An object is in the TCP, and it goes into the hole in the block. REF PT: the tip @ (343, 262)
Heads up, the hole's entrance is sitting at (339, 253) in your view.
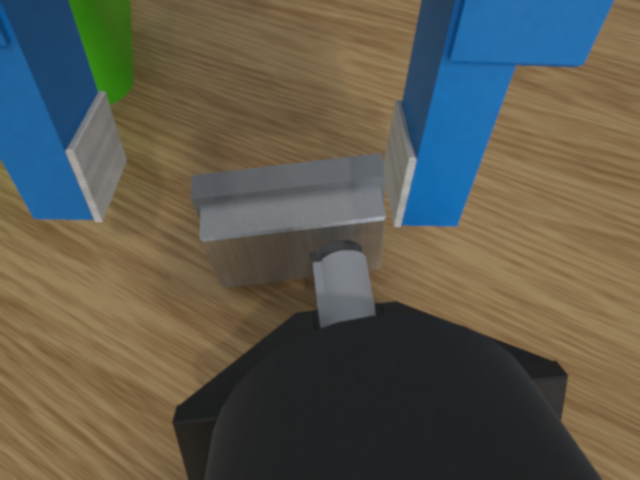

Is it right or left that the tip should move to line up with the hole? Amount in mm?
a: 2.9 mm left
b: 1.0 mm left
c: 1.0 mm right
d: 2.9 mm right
b
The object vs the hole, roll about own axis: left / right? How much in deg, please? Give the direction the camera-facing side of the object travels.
right, 1°
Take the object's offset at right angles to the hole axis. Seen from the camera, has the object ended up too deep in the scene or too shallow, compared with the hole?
Too shallow
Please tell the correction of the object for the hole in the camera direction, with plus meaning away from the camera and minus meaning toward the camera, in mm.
+6.5 mm
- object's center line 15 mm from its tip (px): (349, 302)
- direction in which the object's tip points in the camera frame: [-0.11, -0.84, 0.53]
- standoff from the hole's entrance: 7.8 mm
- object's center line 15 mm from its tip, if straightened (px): (349, 301)
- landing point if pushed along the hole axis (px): (340, 243)
